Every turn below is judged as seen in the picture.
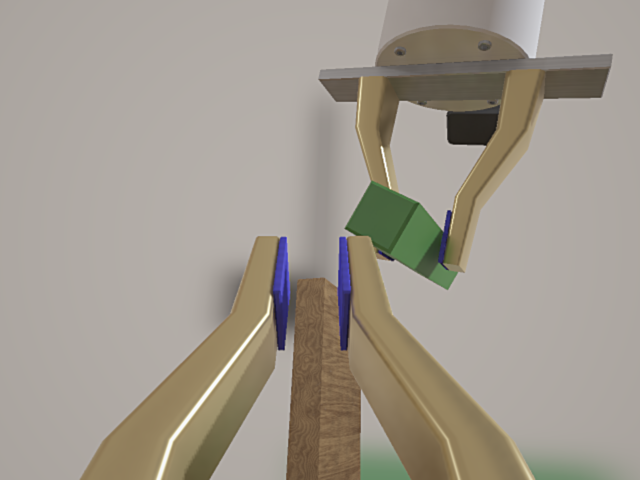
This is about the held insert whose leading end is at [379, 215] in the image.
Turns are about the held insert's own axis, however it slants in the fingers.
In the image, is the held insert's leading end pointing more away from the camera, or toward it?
toward
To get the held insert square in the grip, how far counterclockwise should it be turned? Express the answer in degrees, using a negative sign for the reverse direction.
20
